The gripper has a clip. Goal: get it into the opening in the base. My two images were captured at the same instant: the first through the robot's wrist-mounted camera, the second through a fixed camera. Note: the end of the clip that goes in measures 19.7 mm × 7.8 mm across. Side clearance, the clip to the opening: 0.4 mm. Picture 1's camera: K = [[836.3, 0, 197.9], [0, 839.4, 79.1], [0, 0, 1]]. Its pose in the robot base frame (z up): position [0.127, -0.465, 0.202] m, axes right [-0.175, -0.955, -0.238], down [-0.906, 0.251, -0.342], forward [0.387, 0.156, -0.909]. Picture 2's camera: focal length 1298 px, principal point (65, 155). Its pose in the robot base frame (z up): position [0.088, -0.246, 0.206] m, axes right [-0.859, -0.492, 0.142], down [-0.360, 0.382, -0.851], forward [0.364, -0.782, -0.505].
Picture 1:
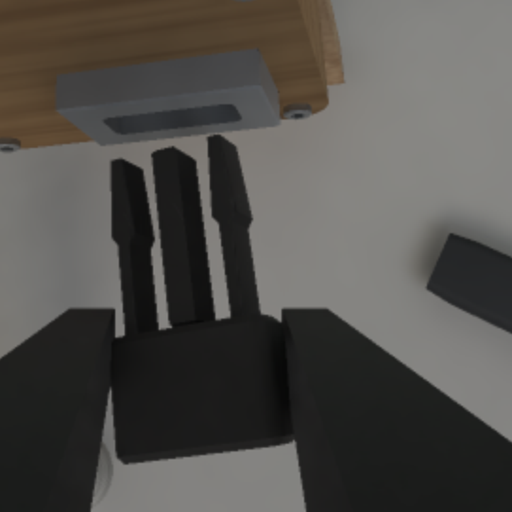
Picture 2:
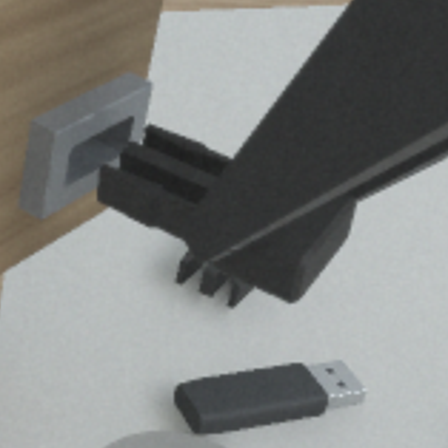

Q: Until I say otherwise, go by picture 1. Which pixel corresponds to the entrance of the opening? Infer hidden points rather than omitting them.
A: (172, 119)

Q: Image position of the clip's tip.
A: (173, 153)

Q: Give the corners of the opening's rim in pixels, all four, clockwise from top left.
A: (99, 118), (232, 103), (244, 120), (118, 135)

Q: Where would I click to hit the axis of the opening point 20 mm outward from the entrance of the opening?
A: (176, 251)

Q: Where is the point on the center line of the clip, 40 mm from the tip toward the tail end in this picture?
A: (206, 442)

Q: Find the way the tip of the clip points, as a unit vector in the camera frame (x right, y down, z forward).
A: [-0.12, -0.92, 0.38]

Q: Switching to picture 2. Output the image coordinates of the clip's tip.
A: (123, 161)

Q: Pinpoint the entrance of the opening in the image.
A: (100, 150)

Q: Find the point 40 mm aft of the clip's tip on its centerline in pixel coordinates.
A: (320, 248)

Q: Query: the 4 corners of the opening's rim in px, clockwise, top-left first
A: (70, 148), (135, 113), (127, 152), (63, 188)

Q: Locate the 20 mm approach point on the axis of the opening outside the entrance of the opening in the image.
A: (188, 195)

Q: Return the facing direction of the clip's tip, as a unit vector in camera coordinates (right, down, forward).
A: [-0.83, -0.38, 0.41]

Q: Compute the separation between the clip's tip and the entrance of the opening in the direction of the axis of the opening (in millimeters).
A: 5.4 mm

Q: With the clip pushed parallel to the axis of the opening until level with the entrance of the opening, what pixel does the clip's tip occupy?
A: (100, 149)

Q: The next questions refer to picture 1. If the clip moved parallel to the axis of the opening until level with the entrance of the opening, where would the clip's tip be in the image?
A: (172, 119)

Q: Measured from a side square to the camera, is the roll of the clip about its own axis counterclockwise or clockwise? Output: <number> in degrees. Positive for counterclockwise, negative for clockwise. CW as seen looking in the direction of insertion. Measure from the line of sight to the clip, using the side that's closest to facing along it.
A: +22

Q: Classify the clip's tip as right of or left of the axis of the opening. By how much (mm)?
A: 0.0 mm

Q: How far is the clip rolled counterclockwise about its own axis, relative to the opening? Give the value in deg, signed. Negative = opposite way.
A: +8

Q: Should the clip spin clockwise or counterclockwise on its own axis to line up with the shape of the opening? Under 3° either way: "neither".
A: Clockwise

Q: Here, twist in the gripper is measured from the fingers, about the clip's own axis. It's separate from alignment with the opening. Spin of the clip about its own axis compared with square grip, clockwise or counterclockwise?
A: Counterclockwise

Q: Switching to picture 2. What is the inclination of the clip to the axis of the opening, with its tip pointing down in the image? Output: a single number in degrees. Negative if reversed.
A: +3

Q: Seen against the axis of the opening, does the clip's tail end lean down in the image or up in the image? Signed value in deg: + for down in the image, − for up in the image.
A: -3
